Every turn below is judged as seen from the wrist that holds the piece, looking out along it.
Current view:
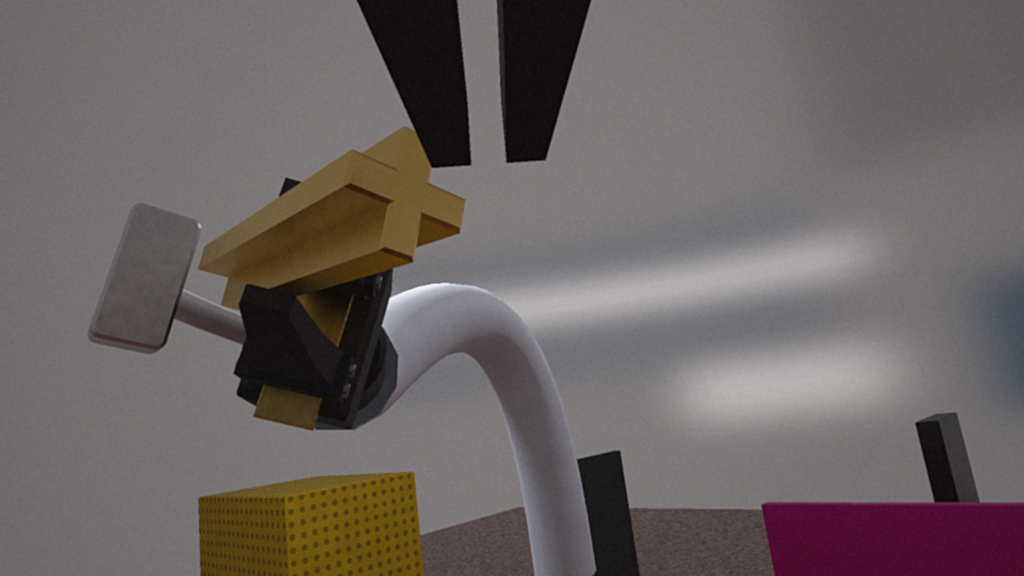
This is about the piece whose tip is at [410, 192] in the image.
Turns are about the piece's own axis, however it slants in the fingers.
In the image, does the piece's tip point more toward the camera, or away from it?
toward

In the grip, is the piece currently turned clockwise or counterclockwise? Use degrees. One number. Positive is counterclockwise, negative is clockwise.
-5.2
